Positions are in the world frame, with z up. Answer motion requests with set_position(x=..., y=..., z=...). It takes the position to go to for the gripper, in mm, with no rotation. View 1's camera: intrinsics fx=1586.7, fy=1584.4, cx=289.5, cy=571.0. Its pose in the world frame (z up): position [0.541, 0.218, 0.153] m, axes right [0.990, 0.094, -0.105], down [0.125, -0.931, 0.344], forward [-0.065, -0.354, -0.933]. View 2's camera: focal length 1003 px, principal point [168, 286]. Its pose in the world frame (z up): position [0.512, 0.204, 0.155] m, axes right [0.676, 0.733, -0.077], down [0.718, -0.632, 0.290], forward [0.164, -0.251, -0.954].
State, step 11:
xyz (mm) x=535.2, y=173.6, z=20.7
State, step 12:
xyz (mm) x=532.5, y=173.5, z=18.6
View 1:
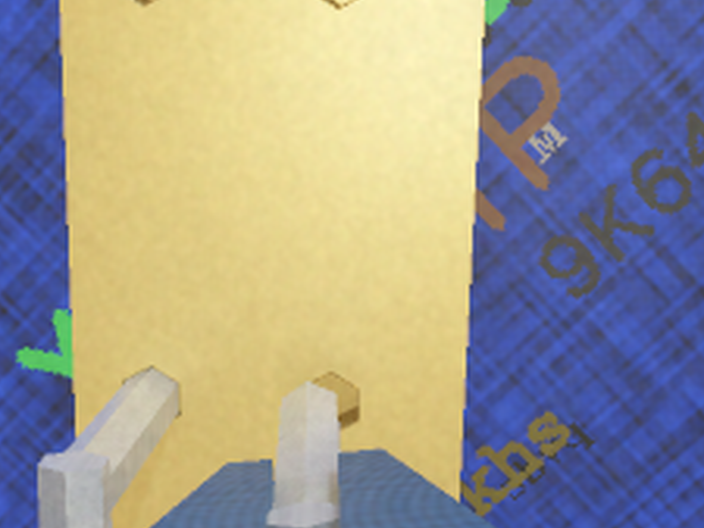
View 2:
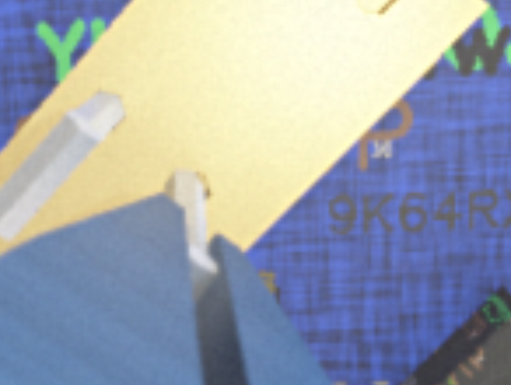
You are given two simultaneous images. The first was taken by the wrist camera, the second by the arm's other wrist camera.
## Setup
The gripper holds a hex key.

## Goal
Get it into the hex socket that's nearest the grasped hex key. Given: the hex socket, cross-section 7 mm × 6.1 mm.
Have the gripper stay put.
set_position(x=532.5, y=173.5, z=18.6)
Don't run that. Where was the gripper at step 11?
x=535.2, y=173.6, z=20.7
